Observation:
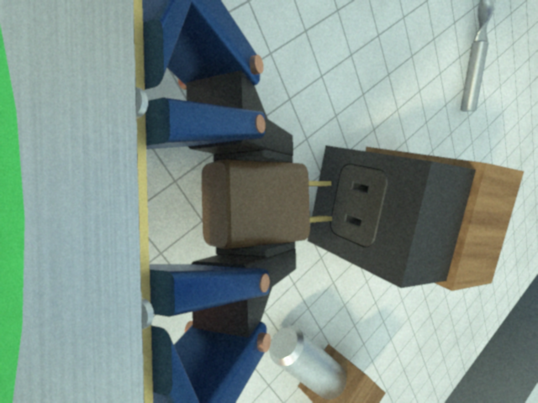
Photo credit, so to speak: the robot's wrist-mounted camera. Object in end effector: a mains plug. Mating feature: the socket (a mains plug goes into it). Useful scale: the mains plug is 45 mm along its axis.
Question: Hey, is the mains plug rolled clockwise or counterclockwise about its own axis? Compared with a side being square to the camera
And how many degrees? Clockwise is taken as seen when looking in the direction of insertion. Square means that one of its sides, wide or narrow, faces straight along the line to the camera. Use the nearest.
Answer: 0 degrees
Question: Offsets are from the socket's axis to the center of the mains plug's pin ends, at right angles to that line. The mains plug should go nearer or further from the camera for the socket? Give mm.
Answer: Nearer, 4.9 mm.
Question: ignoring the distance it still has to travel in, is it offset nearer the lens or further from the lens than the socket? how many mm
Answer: further from the lens, 4.9 mm
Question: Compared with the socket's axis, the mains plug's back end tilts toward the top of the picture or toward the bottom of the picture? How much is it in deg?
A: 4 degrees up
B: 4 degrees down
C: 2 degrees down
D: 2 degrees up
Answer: B
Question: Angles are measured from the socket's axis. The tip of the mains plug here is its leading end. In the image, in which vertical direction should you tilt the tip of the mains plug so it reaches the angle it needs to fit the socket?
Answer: Down
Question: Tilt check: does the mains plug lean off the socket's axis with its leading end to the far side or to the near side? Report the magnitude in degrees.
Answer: Near side, 1 degree
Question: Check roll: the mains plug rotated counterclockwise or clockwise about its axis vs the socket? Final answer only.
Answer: Counterclockwise
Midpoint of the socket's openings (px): (356, 204)
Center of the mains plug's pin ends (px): (326, 201)
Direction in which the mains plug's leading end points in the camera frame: [0.83, -0.02, 0.56]
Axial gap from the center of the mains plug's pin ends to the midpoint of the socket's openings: 10.7 mm
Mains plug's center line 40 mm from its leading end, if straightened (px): (230, 195)
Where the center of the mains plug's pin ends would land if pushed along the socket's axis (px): (346, 202)
